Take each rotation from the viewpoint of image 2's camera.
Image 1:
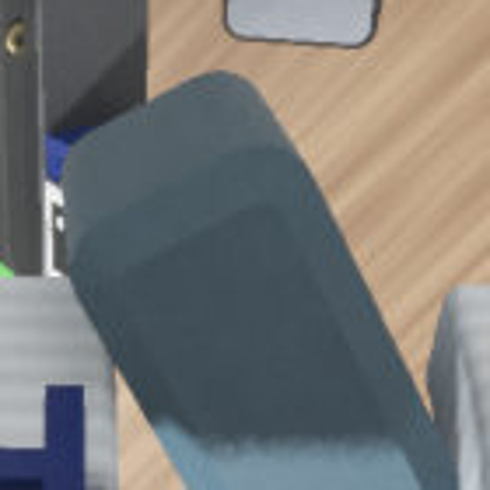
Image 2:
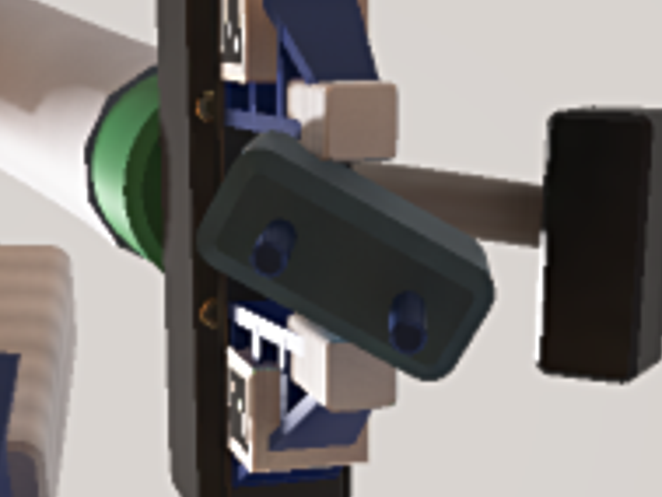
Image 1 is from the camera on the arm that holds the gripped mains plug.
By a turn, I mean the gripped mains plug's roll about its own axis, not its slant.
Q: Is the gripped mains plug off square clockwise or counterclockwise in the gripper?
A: clockwise
